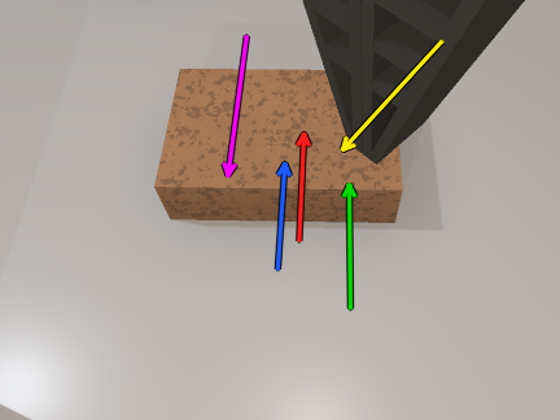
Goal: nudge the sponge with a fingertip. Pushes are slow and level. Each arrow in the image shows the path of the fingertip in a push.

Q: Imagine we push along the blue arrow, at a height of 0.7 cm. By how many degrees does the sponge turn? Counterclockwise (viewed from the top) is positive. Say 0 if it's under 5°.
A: 0
